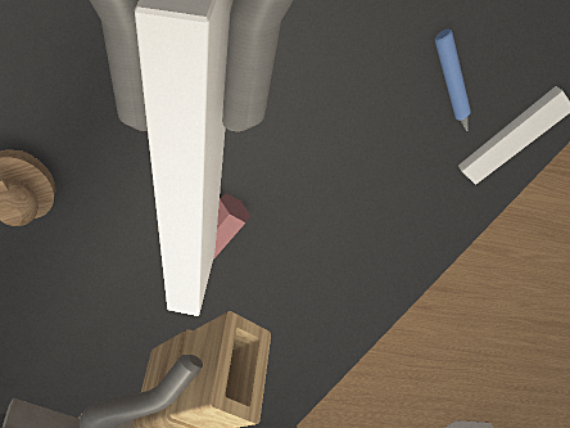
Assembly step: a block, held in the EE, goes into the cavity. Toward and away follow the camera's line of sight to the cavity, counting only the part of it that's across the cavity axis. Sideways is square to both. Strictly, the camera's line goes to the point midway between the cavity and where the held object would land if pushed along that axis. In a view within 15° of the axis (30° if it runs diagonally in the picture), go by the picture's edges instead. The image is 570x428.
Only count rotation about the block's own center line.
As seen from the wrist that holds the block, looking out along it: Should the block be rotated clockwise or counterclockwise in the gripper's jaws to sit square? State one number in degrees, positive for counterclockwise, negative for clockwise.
13
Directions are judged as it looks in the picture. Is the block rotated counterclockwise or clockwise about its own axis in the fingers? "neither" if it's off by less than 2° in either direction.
Clockwise
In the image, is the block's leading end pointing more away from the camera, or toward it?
Away
